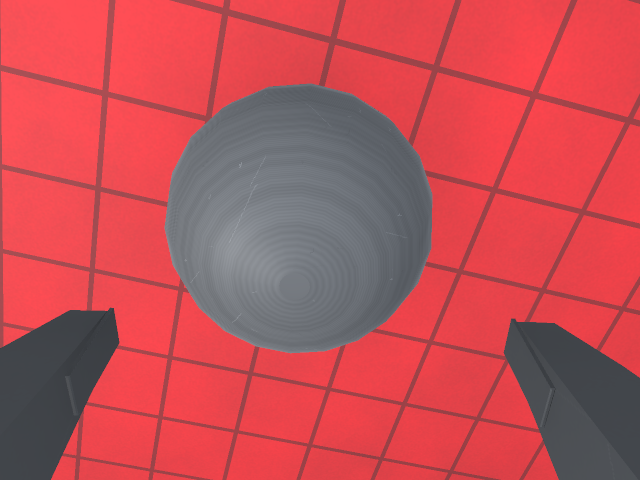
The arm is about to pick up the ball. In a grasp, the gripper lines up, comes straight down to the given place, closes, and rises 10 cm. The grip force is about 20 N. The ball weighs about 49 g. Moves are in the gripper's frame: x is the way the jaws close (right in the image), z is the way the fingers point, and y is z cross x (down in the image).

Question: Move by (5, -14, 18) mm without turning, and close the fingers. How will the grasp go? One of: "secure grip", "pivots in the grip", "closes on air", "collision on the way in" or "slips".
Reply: secure grip

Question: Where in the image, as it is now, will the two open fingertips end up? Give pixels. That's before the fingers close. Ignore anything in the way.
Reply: (160, 226) and (516, 236)

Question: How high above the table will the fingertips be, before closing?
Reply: 19 mm

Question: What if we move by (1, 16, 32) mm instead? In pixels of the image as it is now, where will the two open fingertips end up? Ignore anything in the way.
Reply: (171, 306) and (463, 314)
